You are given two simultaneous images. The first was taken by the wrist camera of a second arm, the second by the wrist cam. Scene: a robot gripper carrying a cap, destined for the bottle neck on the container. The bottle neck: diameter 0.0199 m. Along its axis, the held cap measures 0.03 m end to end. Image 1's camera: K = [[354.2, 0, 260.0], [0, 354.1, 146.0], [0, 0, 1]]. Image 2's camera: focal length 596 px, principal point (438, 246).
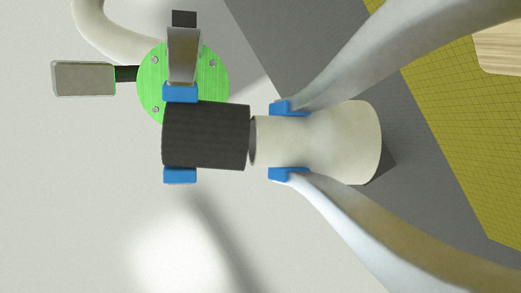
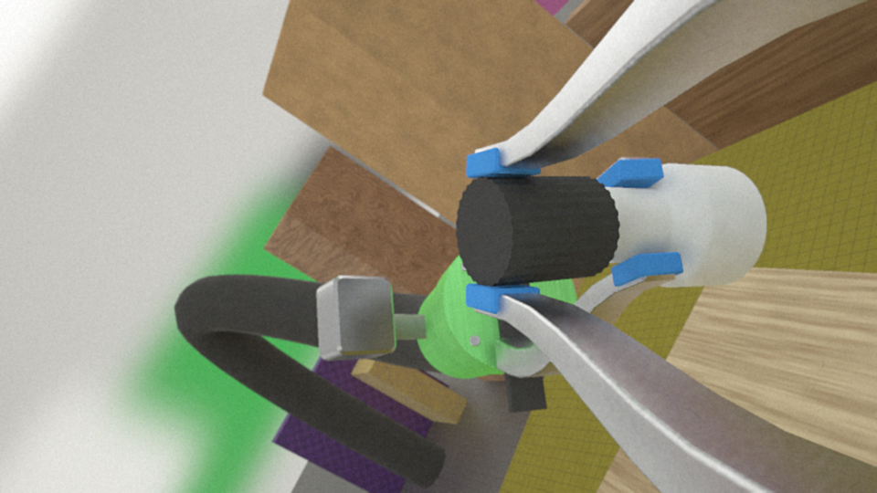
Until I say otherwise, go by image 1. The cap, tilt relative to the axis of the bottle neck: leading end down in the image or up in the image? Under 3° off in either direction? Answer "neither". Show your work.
Leading end at (246, 138)
30 mm back along its center line: (167, 131)
If it were straight, that would be at (166, 136)
The difference has a component of 5.8 px up in the image
At about 2.68 px/mm, that's 5.8 / 2.68 = 2.2 mm
Its back end leans asin(2.2 / 30) = 4° that way, so its leading end points down in the image
=> down
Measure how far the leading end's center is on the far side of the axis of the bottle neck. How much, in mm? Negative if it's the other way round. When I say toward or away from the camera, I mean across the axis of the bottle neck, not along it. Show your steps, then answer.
Image 1: leading end at (246, 138), bottle neck at (252, 141)
Image 2: leading end at (583, 226), bottle neck at (584, 225)
Let g be the gap along the axis, d the offset away from image 1's camera, and s the offset downward in image 1
s ≈ -1.2 mm
In image 1 it looks 2.3 mm out along the axis: 0.98 g + 0.18 d = 2.3
In image 2 it looks 0.2 mm out along the axis: 0.82 g - 0.55 d + 0.17 s = 0.2
Solving: g = 1.9 mm, d = 2.2 mm
=> 2.2
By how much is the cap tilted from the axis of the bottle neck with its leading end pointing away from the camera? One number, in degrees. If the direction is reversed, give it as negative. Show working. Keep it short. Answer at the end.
If it were straight, the cap would be seen about 81° from end-on
It's seen about 85° from end-on
Its back end leans 85 - 81 = 4° away from the camera, so its leading end points toward the camera
=> -4
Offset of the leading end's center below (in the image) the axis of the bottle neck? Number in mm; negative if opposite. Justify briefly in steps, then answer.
Leading end at (246, 138), bottle neck at (252, 141)
Gap along the axis ≈ 1.9 mm
Pushed straight on, it lands at (251, 138)
Its miss has a component of 3.1 px up in the image
Scale that way ≈ 2.59 px/mm
Offset = 3.1 / 2.59 = 1.2 mm
=> -1.2
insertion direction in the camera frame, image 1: [0.98, 0.01, 0.20]
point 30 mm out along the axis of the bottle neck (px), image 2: (479, 224)
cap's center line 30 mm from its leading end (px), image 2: (482, 232)
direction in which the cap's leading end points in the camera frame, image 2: [0.89, -0.06, 0.44]
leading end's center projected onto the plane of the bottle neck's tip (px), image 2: (590, 226)
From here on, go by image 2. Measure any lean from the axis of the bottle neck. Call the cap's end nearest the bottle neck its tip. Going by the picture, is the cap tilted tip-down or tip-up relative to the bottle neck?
tip-up
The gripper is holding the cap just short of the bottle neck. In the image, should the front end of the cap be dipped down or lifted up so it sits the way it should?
down
